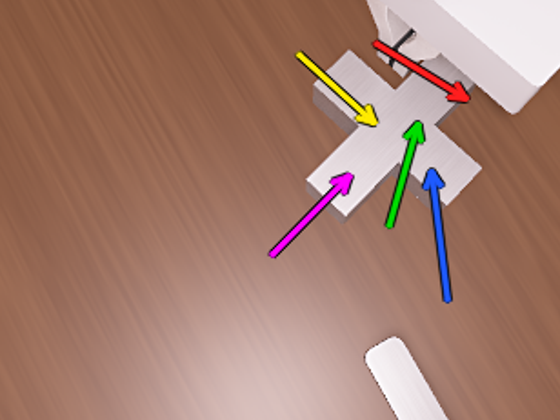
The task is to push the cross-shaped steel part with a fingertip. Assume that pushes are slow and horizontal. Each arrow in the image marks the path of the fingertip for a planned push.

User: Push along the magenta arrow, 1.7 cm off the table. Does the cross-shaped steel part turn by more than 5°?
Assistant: No
